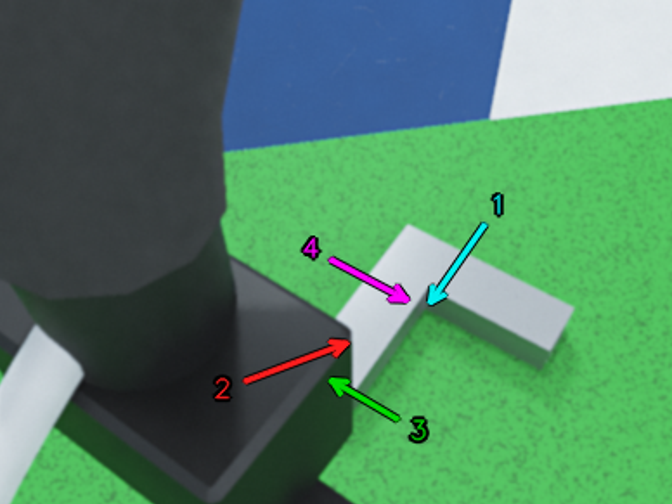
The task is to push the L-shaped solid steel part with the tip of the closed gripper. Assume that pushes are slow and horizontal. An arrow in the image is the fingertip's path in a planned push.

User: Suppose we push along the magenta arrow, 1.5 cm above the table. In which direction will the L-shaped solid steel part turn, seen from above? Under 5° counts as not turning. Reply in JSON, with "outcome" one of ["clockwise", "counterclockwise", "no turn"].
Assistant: {"outcome": "no turn"}

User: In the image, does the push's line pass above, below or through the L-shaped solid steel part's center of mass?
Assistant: Through it

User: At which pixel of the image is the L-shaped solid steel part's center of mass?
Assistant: (427, 312)

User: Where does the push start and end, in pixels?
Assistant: From (331, 260) to (405, 299)
